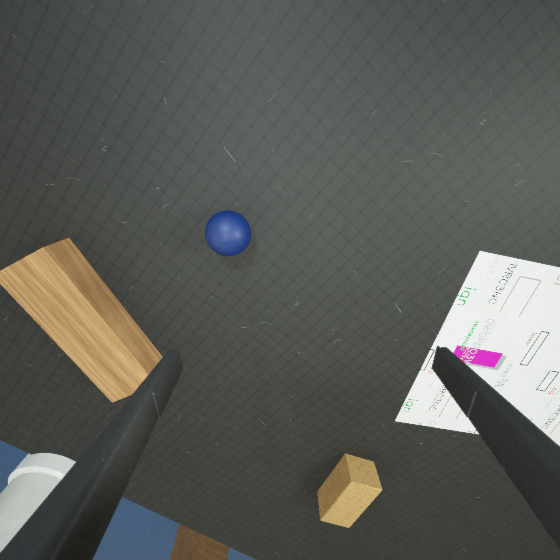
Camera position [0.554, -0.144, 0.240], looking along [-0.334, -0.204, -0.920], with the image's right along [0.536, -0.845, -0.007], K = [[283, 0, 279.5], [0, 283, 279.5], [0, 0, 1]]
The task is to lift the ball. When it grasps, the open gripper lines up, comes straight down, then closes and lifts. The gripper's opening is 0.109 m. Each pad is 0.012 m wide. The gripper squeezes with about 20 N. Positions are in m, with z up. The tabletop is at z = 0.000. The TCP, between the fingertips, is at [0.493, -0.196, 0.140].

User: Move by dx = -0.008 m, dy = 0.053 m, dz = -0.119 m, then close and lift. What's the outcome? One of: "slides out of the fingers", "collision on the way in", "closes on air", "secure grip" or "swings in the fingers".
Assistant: secure grip

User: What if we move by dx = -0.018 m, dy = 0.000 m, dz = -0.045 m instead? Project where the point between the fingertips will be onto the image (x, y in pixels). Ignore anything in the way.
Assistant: [283, 329]

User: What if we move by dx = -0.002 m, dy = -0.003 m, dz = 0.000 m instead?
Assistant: [309, 363]
